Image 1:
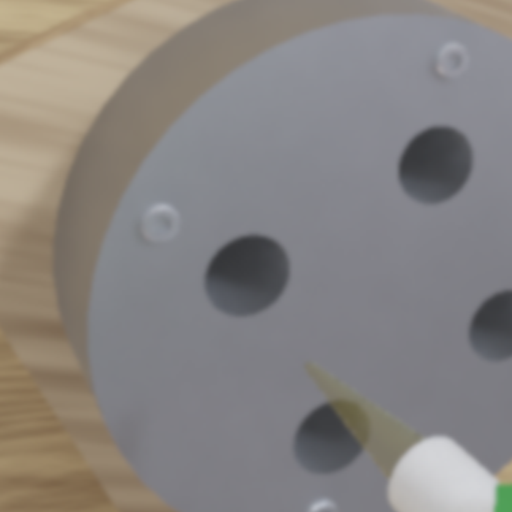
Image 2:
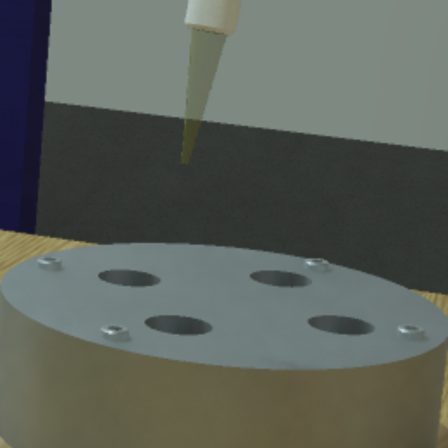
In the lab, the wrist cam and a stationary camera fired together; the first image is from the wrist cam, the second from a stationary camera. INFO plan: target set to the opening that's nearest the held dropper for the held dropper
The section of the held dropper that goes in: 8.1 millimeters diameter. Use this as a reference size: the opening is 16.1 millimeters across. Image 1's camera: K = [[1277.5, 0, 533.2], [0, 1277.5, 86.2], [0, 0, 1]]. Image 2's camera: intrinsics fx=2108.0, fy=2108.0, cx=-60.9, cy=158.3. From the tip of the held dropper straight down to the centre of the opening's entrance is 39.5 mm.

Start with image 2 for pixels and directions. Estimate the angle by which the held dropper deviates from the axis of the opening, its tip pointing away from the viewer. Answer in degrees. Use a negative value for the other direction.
-9

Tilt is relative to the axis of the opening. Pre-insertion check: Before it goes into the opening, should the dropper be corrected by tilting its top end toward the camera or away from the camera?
Its top end should be tilted 9° toward the camera.

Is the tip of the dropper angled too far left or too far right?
Too far left

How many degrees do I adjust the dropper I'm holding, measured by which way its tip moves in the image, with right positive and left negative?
6°

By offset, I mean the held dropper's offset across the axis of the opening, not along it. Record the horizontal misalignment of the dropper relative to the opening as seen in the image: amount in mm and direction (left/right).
2 mm left

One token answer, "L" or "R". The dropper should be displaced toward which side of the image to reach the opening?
R

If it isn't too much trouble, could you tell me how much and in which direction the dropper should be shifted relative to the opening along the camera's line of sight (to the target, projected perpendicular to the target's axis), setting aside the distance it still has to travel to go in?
3 mm away from the camera

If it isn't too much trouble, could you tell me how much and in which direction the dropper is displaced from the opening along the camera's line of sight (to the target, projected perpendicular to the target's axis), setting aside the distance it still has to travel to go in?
3 mm toward the camera
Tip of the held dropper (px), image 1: (308, 365)
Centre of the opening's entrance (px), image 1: (247, 275)
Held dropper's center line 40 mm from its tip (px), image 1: (458, 507)
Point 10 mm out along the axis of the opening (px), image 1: (265, 297)
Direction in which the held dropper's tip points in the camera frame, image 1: [-0.63, -0.32, 0.71]
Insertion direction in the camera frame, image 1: [-0.49, -0.26, 0.83]
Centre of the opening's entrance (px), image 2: (178, 325)
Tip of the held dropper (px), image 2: (184, 163)
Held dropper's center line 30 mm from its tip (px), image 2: (208, 36)
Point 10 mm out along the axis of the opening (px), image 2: (182, 284)
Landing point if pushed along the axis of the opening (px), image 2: (170, 327)
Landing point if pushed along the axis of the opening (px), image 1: (233, 269)
